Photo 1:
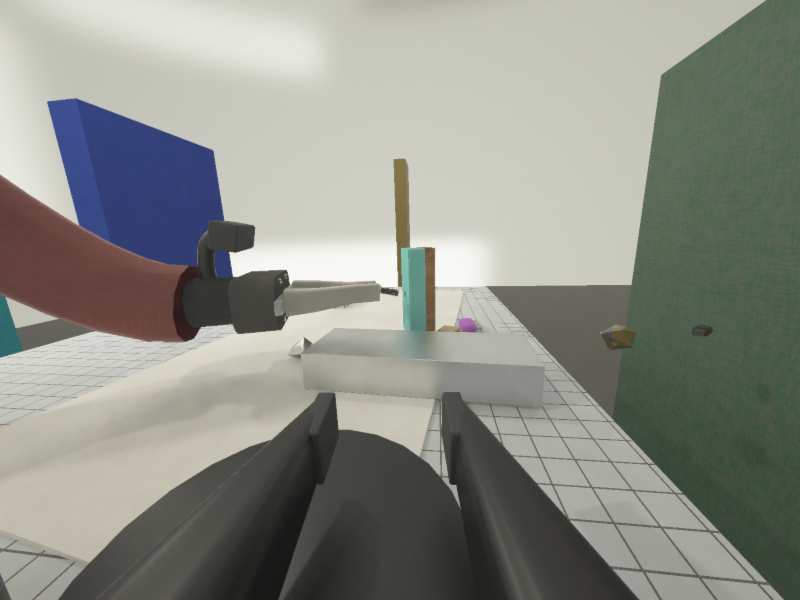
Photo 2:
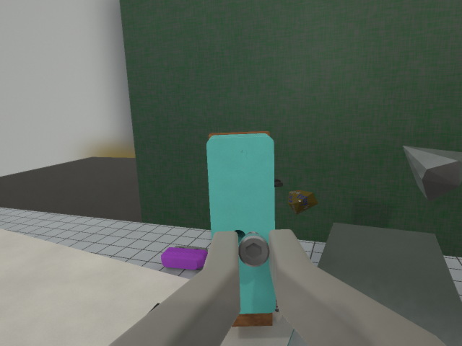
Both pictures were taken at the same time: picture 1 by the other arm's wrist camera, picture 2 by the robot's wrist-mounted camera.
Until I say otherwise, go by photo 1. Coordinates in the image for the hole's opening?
(405, 293)
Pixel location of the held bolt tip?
(398, 293)
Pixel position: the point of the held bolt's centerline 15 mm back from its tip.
(384, 290)
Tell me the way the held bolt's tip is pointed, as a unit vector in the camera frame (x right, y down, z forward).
[0.96, 0.16, 0.22]
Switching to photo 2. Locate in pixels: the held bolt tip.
(252, 239)
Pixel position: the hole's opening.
(238, 237)
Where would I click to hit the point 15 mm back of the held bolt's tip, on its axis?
(253, 245)
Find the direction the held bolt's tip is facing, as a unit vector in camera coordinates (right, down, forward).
[0.06, 0.03, 1.00]
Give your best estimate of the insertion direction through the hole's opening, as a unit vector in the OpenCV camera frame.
[0.01, -0.21, 0.98]
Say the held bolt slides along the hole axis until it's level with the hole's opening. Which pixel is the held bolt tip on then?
(251, 231)
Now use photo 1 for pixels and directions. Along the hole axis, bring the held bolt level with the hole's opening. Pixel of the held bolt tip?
(406, 292)
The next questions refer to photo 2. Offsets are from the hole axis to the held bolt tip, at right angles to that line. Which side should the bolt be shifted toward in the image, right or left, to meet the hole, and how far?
Left, 7.3 mm
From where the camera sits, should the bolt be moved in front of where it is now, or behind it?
behind
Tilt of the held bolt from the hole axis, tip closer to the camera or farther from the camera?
Farther
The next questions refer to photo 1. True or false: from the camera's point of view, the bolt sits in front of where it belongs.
True
